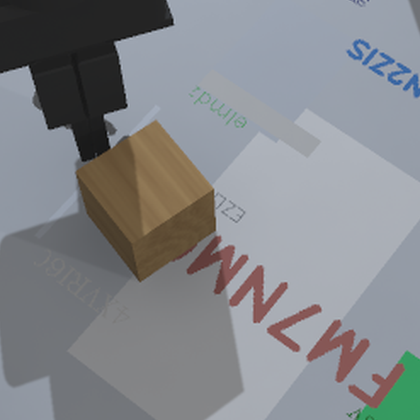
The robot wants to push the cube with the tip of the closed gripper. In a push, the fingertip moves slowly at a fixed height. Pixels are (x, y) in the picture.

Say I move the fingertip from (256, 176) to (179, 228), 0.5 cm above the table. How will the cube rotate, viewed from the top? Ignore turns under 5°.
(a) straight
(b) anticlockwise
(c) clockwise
c
